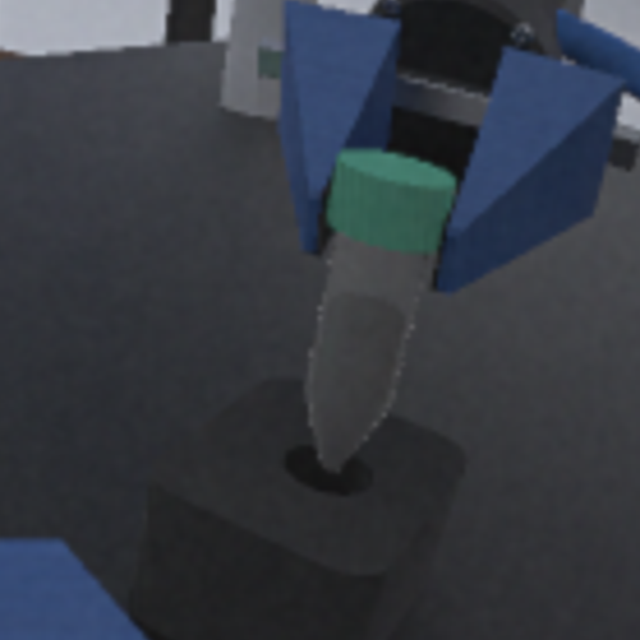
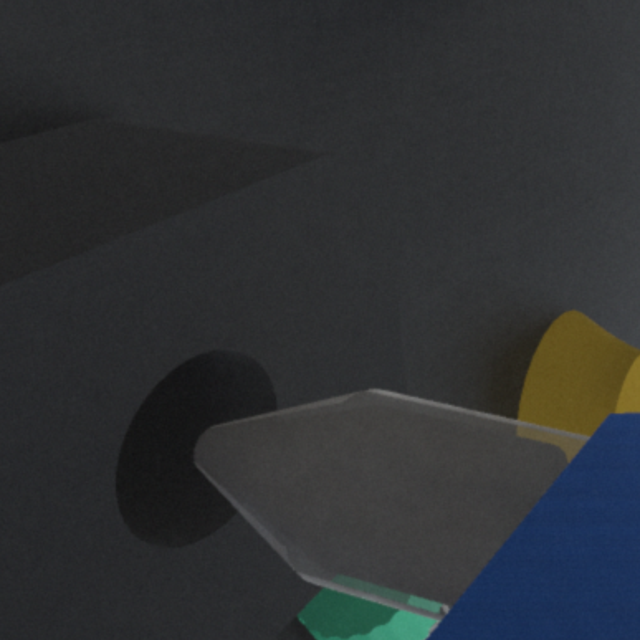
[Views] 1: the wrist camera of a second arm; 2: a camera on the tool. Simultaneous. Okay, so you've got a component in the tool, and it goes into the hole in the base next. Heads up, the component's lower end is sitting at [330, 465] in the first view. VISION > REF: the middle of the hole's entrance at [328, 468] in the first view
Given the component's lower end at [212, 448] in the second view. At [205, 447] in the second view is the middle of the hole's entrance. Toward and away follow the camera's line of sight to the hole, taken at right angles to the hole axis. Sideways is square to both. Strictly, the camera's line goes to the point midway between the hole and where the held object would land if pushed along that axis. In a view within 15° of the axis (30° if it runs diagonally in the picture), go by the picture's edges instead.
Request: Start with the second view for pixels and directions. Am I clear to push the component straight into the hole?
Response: Yes. It's lined up and straight, so guide it straight in.
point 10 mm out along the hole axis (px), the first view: [338, 431]
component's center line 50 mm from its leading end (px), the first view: [378, 262]
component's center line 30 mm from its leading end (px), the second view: [451, 510]
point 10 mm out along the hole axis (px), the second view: [279, 467]
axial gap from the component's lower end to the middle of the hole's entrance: 1.0 mm
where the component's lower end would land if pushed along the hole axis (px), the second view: [205, 446]
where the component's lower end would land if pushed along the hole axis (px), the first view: [329, 469]

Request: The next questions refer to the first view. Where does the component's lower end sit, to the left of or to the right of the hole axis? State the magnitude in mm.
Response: right, 0.1 mm

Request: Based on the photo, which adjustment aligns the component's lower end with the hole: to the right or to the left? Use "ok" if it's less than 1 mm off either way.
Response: ok
